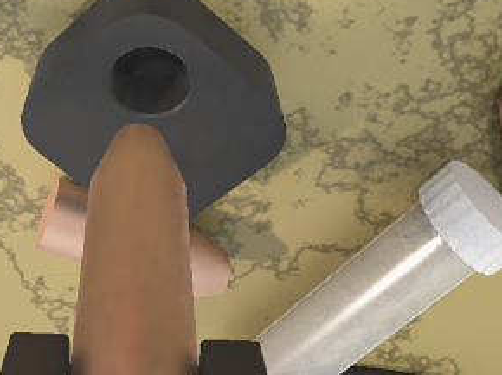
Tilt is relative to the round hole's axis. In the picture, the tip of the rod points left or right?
left
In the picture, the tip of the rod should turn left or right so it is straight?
right
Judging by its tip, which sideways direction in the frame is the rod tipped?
Left
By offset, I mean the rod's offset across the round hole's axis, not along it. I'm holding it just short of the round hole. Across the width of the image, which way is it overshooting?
To the left.
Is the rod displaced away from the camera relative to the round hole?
No
